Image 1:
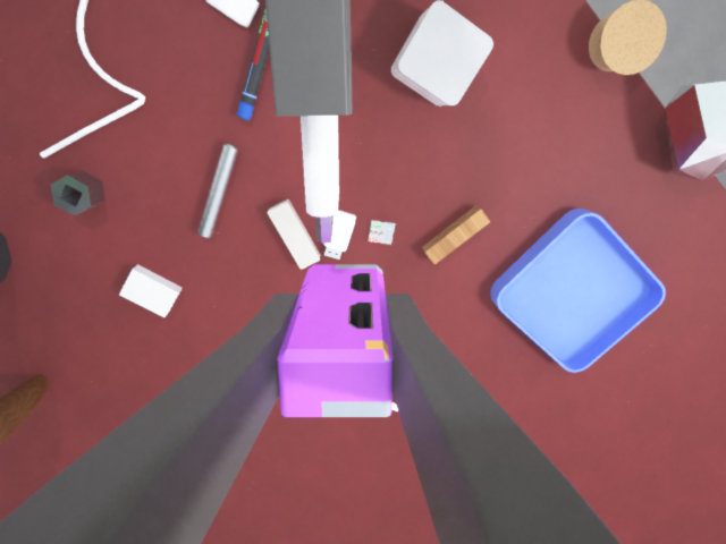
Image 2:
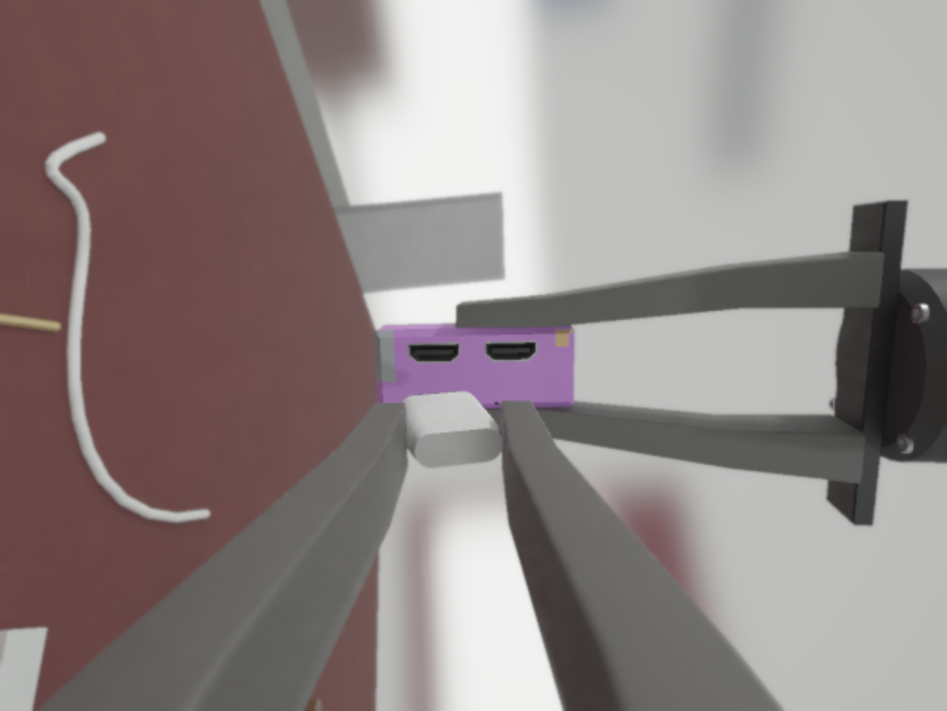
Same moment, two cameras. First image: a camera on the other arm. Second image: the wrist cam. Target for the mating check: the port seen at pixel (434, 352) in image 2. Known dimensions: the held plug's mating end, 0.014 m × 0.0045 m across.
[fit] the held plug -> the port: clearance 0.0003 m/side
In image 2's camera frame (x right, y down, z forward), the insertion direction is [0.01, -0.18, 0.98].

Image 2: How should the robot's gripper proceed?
Swing the held plug's rear end 12° to the left, pivoting on its tip. Shift the held plug 0.8 mm to the left and 10.4 mm toward the top of the picture. Then push it straight in.
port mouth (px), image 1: (361, 282)
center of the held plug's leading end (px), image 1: (324, 232)
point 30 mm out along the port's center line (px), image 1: (361, 180)
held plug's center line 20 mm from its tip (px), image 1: (321, 163)
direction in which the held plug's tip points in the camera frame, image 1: [-0.01, 0.85, 0.52]
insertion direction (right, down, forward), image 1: [0.00, 0.94, 0.34]
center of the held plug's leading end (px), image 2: (433, 400)
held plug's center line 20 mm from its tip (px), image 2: (444, 420)
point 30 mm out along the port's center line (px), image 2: (425, 374)
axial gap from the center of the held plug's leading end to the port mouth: 15.6 mm
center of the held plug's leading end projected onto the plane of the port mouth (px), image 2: (437, 386)
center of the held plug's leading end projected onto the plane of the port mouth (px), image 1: (326, 282)
